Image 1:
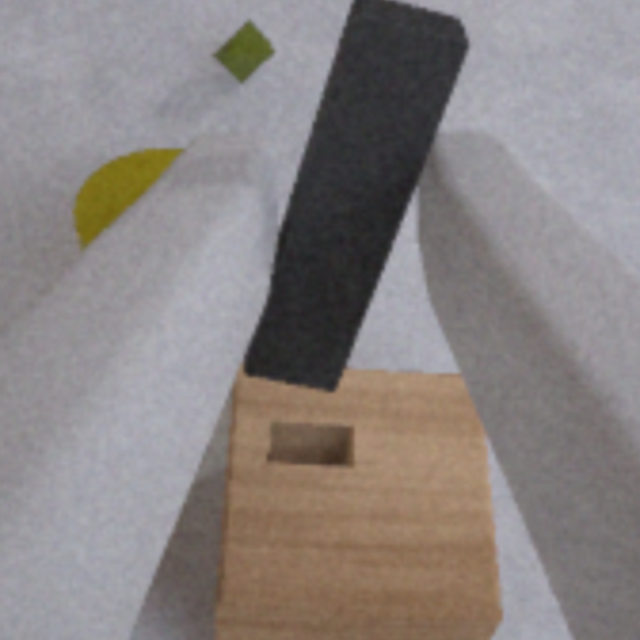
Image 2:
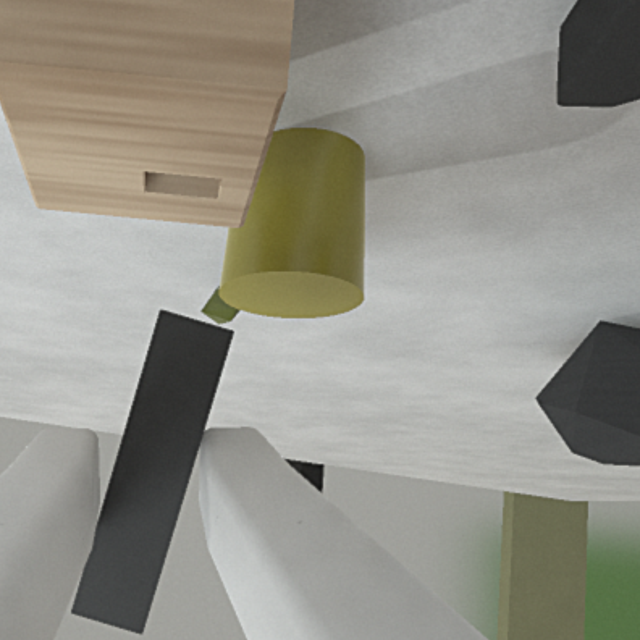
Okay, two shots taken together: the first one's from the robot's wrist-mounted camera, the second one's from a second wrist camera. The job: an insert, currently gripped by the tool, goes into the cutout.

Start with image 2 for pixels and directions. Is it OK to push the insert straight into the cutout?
Not yet. Tilt the insert's back end 11° to the right and 11° toward the viewer, pivoting on its tip. Shift the insert 4 mm to the left and 4 mm away from the viewer. Then push it straight in.

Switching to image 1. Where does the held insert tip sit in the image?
(289, 367)

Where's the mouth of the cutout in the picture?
(310, 443)

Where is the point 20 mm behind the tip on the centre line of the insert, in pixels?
(334, 239)

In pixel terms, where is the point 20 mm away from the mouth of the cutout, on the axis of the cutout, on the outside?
(321, 358)

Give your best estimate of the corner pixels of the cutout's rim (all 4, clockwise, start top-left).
(269, 420), (351, 425), (352, 466), (267, 461)

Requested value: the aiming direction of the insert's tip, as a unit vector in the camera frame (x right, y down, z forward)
[-0.29, 0.83, 0.47]

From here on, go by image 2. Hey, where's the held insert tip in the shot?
(196, 321)

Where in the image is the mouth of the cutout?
(182, 186)

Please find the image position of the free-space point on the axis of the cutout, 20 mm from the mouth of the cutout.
(170, 307)

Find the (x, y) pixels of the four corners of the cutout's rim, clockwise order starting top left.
(144, 172), (221, 179), (217, 200), (145, 193)

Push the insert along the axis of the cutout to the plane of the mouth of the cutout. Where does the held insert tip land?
(210, 176)

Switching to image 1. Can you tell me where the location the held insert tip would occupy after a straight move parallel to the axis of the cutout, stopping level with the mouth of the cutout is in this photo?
(280, 465)
